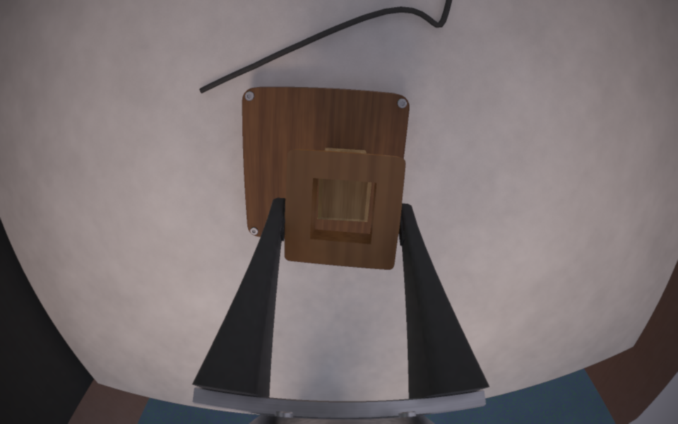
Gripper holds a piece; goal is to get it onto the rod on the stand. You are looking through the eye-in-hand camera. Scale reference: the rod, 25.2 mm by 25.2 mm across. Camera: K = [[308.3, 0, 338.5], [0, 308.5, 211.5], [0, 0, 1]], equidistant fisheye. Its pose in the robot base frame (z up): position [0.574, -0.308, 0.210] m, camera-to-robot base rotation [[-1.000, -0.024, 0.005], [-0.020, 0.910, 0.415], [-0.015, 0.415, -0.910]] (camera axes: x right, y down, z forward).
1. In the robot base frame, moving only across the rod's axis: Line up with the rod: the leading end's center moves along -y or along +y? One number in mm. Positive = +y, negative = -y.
0
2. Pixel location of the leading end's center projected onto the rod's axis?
(344, 204)
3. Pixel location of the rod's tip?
(344, 198)
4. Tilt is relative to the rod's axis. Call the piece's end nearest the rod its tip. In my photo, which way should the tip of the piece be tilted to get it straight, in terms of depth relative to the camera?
Toward the camera
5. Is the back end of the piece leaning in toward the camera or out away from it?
toward
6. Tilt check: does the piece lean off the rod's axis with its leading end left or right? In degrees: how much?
3.2 degrees right
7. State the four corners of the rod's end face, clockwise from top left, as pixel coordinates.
(323, 176), (368, 179), (364, 219), (321, 217)
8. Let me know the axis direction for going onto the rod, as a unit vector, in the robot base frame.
[0.00, 0.00, -1.00]
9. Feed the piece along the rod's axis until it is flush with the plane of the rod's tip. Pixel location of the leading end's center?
(344, 199)
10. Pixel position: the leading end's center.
(344, 204)
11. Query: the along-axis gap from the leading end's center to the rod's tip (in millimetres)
7
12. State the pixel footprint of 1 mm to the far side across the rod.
1.9
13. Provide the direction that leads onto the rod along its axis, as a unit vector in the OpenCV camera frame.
[0.01, -0.41, 0.91]
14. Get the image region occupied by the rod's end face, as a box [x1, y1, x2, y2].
[321, 176, 368, 219]
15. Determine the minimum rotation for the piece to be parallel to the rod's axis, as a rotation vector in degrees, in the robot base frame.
[-12, -4, 0]
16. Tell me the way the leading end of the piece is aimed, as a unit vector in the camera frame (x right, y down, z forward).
[0.07, -0.21, 0.98]
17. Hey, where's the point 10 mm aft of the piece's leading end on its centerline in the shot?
(343, 208)
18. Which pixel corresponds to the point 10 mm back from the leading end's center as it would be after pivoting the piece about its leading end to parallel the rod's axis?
(344, 213)
